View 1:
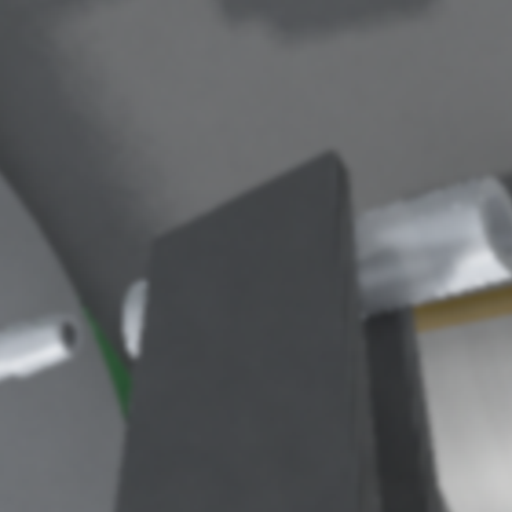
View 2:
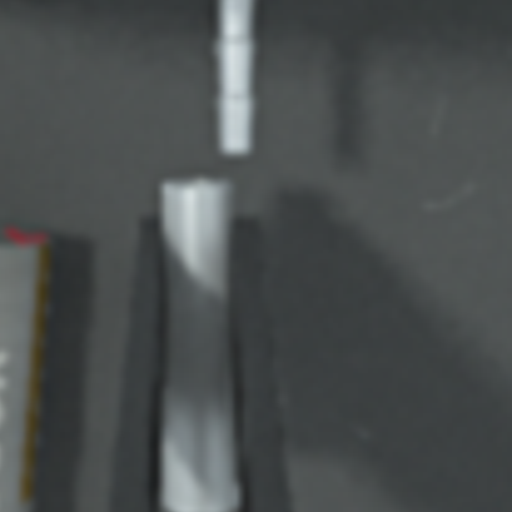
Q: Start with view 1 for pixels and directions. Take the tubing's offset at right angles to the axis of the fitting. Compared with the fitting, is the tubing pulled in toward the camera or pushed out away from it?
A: Pushed out
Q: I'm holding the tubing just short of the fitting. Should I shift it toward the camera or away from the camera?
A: I should shift it toward the camera.
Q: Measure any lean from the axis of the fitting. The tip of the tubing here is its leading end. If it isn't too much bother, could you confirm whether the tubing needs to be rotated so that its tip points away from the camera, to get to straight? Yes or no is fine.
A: No
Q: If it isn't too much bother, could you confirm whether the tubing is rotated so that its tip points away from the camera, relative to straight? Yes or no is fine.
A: Yes
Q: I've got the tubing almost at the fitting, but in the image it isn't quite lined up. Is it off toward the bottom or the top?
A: bottom
